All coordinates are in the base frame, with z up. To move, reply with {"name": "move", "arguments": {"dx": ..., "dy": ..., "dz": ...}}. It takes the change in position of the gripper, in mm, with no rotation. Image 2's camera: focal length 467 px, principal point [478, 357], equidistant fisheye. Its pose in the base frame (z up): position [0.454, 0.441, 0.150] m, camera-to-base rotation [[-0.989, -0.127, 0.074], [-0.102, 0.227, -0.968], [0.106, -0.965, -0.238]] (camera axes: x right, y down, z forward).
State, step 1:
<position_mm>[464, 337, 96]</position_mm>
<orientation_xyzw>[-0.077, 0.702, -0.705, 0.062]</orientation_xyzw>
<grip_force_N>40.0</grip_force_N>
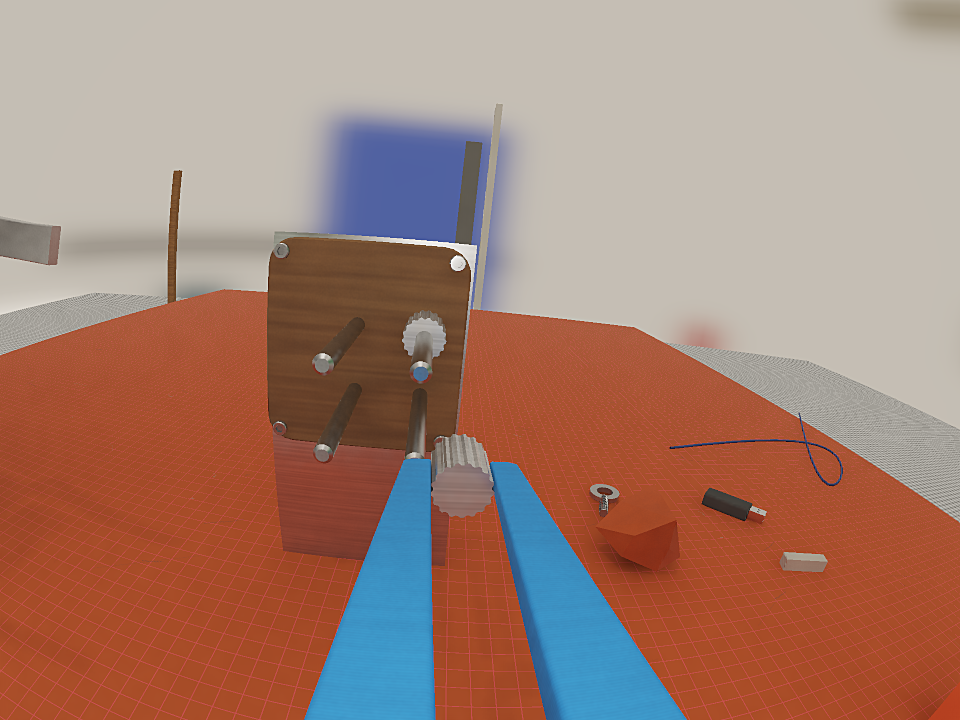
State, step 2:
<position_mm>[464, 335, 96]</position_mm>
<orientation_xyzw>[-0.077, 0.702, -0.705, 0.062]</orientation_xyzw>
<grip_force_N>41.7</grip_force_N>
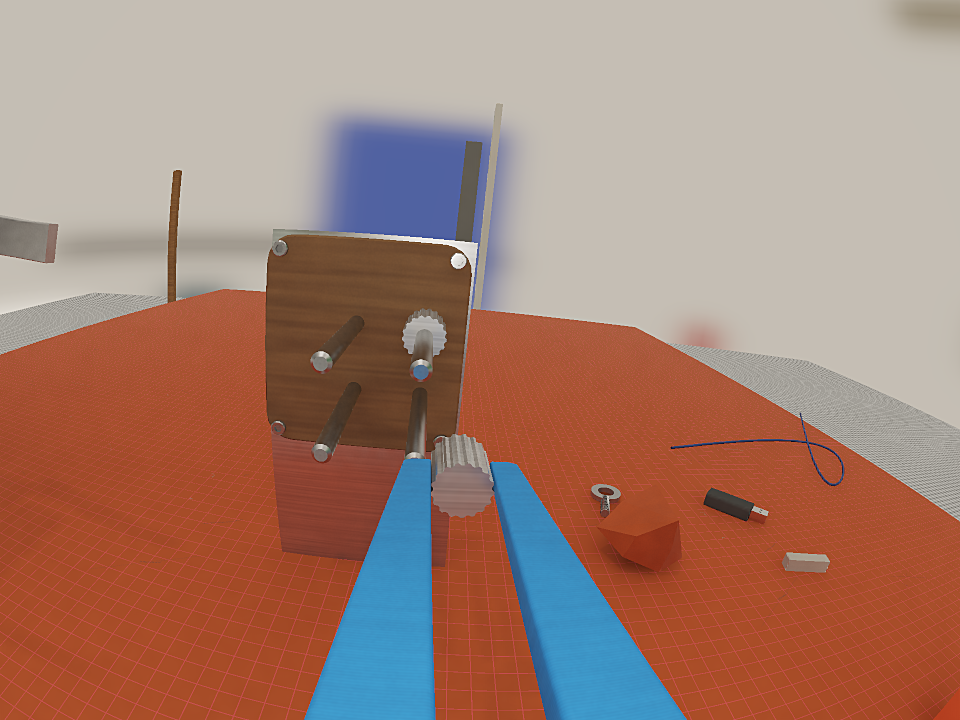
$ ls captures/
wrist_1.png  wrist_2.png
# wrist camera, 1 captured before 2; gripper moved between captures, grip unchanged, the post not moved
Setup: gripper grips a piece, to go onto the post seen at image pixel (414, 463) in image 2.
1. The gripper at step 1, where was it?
[464, 337, 96]

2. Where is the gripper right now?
[464, 335, 96]

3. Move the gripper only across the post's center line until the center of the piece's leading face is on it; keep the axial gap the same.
{"name": "move", "arguments": {"dx": 11, "dy": 2, "dz": -2}}
